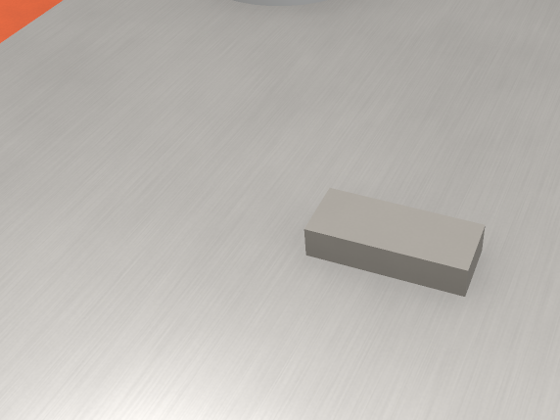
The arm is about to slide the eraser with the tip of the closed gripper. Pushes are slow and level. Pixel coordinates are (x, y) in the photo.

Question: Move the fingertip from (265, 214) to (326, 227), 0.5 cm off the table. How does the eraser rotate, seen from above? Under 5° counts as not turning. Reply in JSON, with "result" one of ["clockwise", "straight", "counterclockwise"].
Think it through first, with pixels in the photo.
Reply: In the photo, it goes mostly right.
The center of mass is at (394, 240).
The push's line passes through the center of mass.
Pushing right, through the center of mass, slides it with almost no turn.
Answer: {"result": "straight"}
